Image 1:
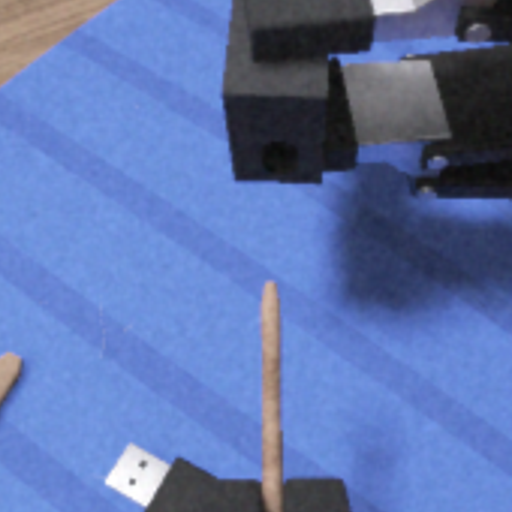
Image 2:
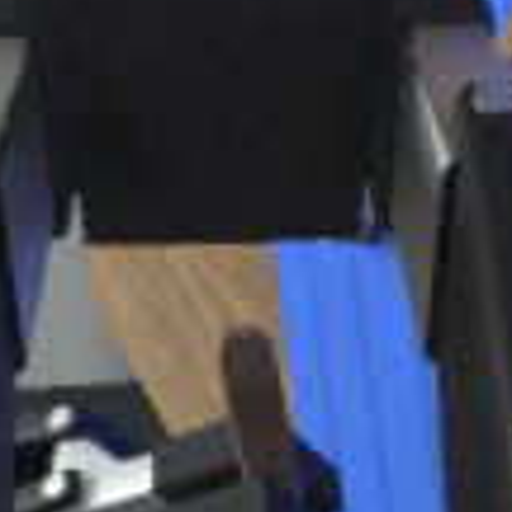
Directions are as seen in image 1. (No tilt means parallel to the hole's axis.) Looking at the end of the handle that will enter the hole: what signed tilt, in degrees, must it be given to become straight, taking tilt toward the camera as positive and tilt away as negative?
-7°

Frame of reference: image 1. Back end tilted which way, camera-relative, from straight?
Away from the camera.

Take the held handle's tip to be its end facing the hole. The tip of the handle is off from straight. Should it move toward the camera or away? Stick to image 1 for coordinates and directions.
away

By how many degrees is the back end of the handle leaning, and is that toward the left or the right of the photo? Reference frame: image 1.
4°, toward the right.

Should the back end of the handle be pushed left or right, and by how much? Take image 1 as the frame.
Left, 4°

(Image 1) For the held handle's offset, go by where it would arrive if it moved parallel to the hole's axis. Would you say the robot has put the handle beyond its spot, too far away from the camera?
No
